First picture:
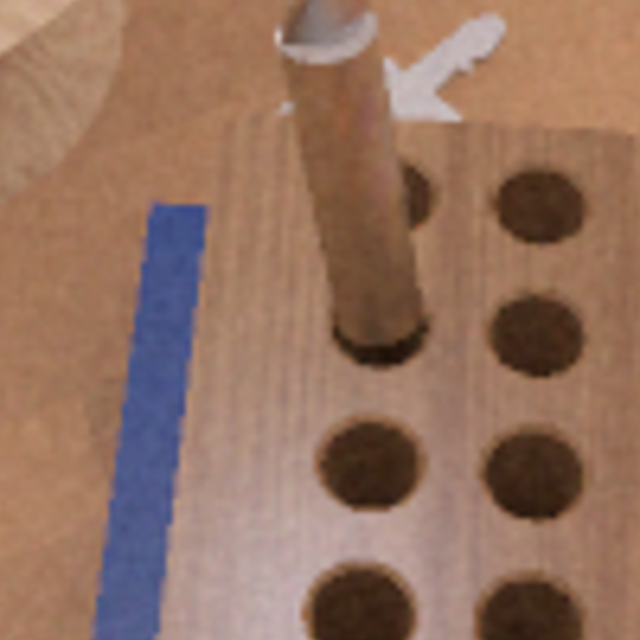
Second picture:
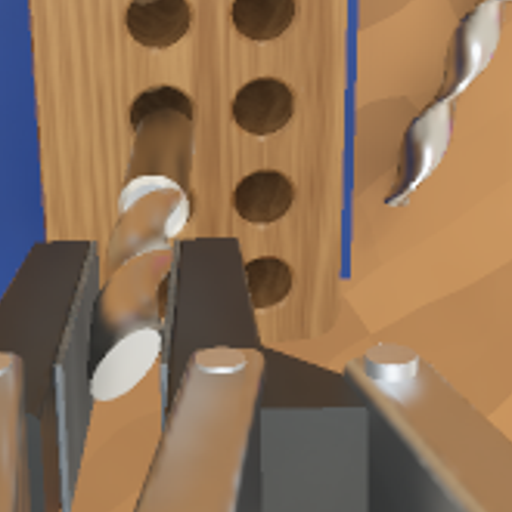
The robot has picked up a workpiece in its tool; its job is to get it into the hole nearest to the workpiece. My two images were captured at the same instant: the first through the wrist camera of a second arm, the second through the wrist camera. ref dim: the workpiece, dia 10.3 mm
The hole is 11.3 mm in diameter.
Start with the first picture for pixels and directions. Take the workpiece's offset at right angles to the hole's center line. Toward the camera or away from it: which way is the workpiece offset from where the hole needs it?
Toward
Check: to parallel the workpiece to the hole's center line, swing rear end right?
yes
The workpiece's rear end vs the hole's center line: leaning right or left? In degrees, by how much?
left, 9°
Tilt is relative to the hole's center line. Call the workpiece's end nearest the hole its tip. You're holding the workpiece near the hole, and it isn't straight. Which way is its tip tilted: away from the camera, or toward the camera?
toward
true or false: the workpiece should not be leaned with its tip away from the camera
false
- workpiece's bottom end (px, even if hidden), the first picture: [381, 318]
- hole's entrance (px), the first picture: [380, 322]
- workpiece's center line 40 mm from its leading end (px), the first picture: [330, 49]
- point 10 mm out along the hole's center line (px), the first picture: [382, 276]
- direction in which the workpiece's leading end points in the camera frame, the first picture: [0.13, 0.64, 0.75]
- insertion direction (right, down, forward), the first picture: [-0.02, 0.48, 0.87]
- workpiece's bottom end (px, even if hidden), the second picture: [165, 135]
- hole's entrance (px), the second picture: [162, 117]
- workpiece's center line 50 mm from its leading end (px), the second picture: [149, 225]
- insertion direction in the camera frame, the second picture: [-0.16, -0.38, 0.91]
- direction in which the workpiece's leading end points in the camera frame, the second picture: [0.01, -0.20, 0.98]
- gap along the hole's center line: 3.9 mm
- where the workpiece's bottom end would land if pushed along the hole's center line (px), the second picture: [162, 125]
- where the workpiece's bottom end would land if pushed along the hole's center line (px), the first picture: [380, 335]
